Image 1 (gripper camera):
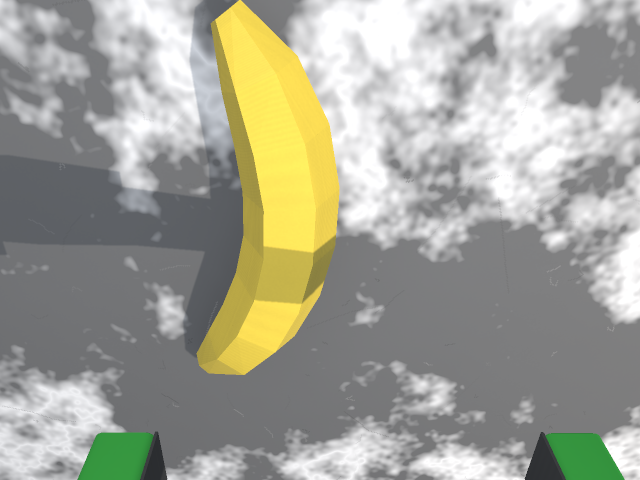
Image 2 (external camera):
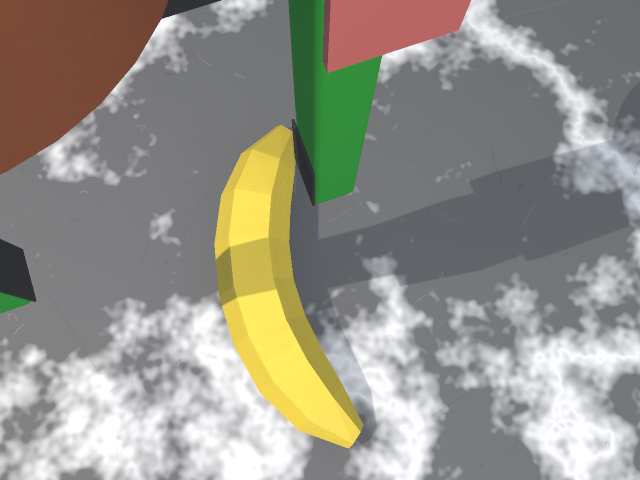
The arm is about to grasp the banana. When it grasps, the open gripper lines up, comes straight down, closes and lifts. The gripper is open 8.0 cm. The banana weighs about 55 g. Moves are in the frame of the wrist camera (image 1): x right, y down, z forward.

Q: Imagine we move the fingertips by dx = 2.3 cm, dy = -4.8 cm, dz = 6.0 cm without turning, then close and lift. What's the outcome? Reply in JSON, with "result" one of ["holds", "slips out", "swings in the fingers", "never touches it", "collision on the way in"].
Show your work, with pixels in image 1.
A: Open fingertips: (286, 233) and (527, 236)
Their height above the table: 0.8 cm
Way in: a finger hits the banana at (263, 258).
Answer: {"result": "collision on the way in"}

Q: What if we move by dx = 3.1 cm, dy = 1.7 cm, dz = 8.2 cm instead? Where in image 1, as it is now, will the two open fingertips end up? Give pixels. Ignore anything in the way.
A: (312, 410) and (524, 411)

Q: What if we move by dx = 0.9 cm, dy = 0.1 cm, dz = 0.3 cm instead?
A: (207, 454) and (566, 454)
